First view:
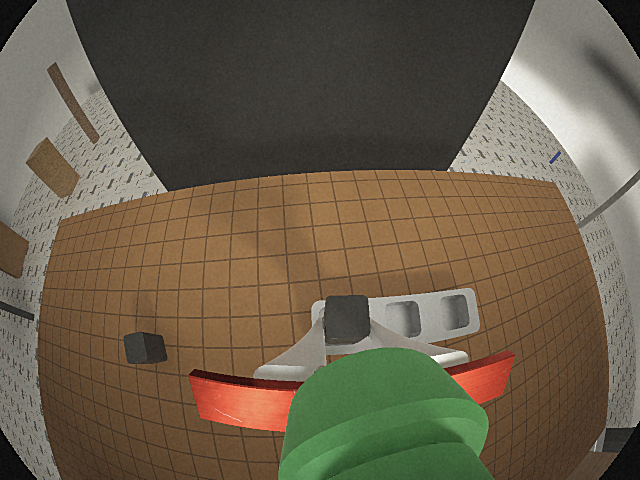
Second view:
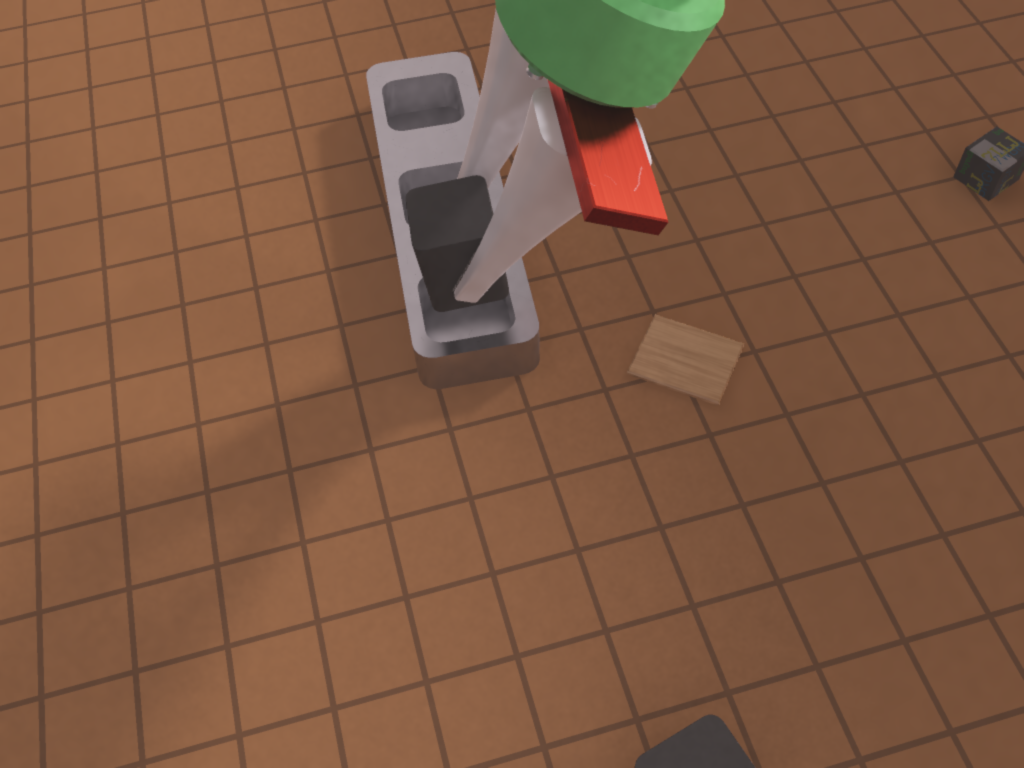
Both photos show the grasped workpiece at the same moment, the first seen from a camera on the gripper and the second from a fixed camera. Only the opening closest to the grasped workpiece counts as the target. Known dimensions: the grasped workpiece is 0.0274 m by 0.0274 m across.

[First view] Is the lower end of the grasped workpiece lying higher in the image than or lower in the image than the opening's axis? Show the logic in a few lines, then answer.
Leading end at (342, 325), opening at (339, 325)
Gap along the axis ≈ 13.9 mm
Pushed straight in, it lands at (340, 327)
Its miss has a component of 1.8 px toward the bottom of the picture
Scale that way ≈ 1.2 px/mm
Offset = 1.8 / 1.2 = 1.5 mm
Answer: lower
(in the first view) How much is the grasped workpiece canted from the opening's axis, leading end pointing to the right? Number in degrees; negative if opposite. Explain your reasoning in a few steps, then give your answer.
Leading end at (342, 325)
30 mm back along its center line: (347, 317)
If it were straight, that would be at (348, 322)
The difference has a component of 1.5 px to the left
At about 1.57 px/mm, that's 1.5 / 1.57 = 1.0 mm
Its tail end leans asin(1.0 / 30) = 2° that way, so its leading end points to the right
Answer: 2
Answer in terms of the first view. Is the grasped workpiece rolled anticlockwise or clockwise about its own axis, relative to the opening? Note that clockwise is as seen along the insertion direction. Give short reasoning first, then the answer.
Across its leading end, its midline runs from (324, 326) to (360, 325)
Matched to the opening, that would run from (324, 326) to (360, 324)
So it's rolled about 2° clockwise
Answer: clockwise
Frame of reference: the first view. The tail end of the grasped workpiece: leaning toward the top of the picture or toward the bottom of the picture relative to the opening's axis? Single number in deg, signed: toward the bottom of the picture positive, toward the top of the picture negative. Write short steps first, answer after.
Leading end at (342, 325)
30 mm back along its center line: (347, 317)
If it were straight, that would be at (348, 322)
The difference has a component of 4.8 px toward the top of the picture
At about 1.55 px/mm, that's 4.8 / 1.55 = 3.1 mm
Its tail end leans asin(3.1 / 30) = 6° that way, so its leading end points toward the bottom of the picture
Answer: -6
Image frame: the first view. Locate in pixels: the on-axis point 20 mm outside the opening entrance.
(342, 323)
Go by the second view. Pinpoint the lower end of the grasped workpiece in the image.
(466, 275)
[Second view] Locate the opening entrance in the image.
(465, 302)
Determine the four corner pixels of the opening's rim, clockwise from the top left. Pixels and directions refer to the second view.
(415, 276), (501, 261), (518, 329), (427, 345)
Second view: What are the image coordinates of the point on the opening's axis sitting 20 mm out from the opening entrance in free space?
(461, 265)
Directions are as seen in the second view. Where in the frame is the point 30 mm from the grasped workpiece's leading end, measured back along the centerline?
(451, 220)
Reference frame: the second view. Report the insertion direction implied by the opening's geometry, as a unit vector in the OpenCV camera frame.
[0.04, 0.57, 0.82]
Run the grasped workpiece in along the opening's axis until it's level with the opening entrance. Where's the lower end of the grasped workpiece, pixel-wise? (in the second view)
(469, 300)
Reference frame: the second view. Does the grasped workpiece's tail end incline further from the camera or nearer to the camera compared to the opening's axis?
nearer
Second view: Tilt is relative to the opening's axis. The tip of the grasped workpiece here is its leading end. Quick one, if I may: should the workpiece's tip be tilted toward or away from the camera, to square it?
Toward
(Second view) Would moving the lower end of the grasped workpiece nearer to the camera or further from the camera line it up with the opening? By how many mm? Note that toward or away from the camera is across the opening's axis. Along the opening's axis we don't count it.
nearer, 0.5 mm
